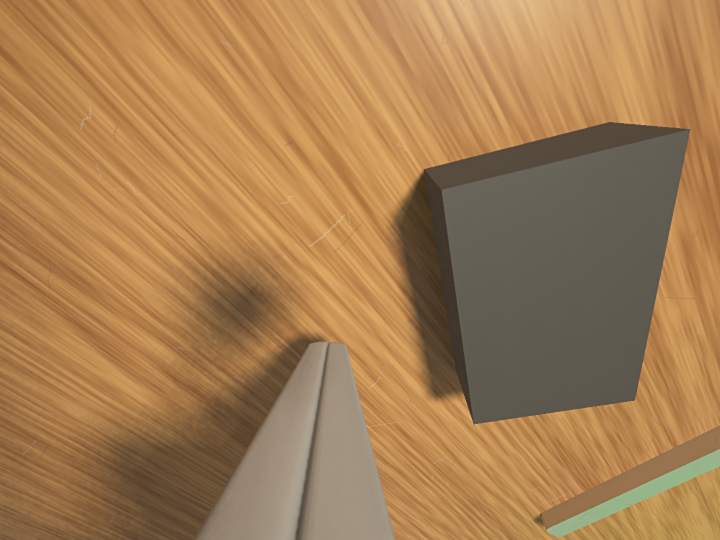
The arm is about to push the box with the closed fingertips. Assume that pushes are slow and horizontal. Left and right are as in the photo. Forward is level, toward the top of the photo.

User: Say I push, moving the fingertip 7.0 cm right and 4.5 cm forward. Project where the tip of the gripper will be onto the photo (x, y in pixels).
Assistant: [577, 222]

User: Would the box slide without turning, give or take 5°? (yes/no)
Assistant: no
